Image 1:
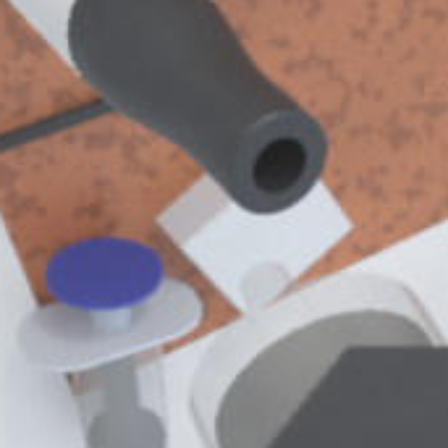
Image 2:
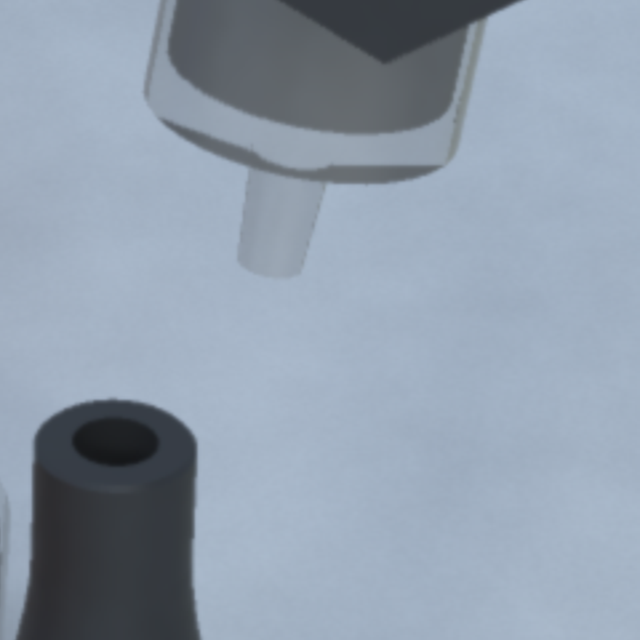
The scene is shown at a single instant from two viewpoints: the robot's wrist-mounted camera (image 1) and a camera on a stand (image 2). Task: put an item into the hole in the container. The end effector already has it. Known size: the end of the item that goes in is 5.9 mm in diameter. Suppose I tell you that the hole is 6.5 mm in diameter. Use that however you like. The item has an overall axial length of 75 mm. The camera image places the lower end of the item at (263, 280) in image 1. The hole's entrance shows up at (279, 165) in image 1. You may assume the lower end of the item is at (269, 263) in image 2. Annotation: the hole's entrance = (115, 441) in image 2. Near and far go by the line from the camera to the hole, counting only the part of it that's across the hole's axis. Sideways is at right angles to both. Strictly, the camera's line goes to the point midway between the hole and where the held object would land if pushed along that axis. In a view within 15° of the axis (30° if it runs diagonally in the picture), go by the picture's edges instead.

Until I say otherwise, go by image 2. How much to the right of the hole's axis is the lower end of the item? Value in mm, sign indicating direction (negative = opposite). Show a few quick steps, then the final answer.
Leading end at (269, 263), hole at (115, 441)
Gap along the axis ≈ 15.6 mm
Pushed straight in, it lands at (260, 440)
Its miss has a component of 144.6 px to the right
Scale that way ≈ 13.53 px/mm
Offset = 144.6 / 13.53 = 10.7 mm
Final answer: 10.7
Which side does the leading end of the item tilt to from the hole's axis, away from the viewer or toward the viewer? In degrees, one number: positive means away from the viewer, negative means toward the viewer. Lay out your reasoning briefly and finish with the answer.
If it were straight, the item would be seen about 58° from end-on
It's seen about 65° from end-on
Its tail end leans 65 - 58 = 7° away from the viewer, so its leading end points toward the viewer
Final answer: -7
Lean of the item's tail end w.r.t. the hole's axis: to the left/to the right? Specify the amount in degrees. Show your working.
Leading end at (269, 263)
10 mm back along its center line: (295, 140)
If it were straight, that would be at (275, 146)
The difference has a component of 19.6 px to the right
At about 14.07 px/mm, that's 19.6 / 14.07 = 1.4 mm
Its tail end leans asin(1.4 / 10) = 8° that way, so its leading end points to the left
Final answer: 8° right
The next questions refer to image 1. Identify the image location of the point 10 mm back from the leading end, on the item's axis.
(303, 354)
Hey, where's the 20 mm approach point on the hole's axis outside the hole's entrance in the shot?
(384, 265)
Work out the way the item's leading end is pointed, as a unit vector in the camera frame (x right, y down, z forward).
[-0.44, -0.73, 0.52]
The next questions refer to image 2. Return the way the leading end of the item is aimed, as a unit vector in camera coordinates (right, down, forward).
[-0.12, 0.89, 0.45]
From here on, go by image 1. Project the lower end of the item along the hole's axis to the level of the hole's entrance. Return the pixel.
(187, 198)
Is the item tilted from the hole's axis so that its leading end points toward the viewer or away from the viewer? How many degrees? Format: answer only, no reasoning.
1° toward
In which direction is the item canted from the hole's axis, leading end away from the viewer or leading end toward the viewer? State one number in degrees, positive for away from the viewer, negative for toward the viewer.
-1
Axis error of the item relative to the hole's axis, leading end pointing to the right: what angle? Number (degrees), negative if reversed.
10
